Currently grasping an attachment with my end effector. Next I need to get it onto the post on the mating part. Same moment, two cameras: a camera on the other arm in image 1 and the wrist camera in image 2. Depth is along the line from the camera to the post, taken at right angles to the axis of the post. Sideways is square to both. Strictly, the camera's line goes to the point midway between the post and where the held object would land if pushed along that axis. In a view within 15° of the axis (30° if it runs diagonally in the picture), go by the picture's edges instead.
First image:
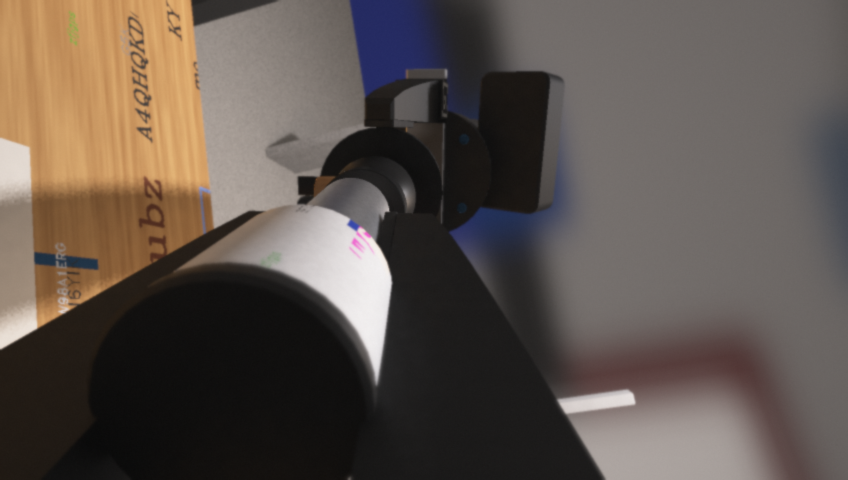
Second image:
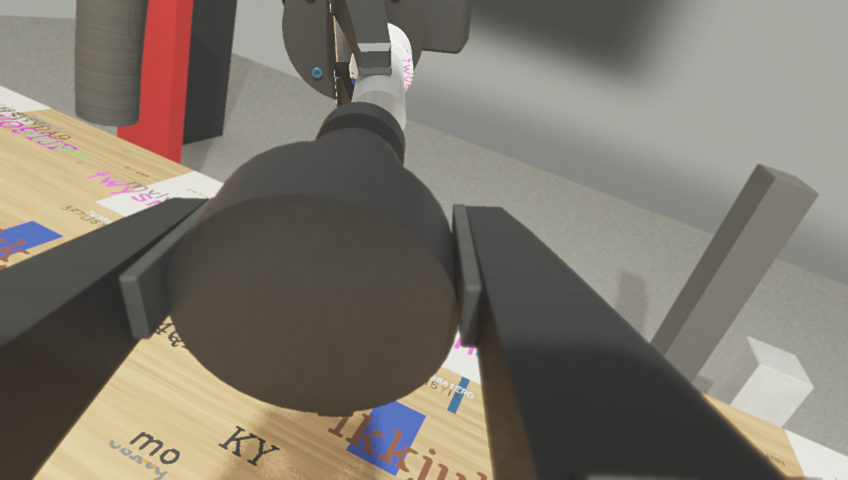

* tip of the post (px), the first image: (352, 215)
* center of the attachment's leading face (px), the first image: (361, 213)
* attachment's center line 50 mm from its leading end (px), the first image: (380, 190)
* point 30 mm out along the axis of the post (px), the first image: (366, 191)
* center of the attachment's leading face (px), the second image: (362, 143)
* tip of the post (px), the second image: (377, 118)
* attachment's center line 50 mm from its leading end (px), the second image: (333, 251)
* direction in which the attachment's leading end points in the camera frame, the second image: [0.01, -0.55, 0.83]
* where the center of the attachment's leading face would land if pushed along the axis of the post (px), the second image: (365, 118)
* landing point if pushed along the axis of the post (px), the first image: (352, 230)
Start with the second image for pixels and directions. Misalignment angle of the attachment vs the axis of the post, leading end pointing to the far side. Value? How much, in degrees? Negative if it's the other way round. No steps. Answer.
0
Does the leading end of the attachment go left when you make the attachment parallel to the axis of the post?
yes
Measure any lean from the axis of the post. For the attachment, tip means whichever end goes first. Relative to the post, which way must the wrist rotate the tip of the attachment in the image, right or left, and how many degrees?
Left, 3 degrees
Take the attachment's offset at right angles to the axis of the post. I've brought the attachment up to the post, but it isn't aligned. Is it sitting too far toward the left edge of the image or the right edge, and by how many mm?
The left edge, 3 mm
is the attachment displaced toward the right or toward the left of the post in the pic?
toward the left
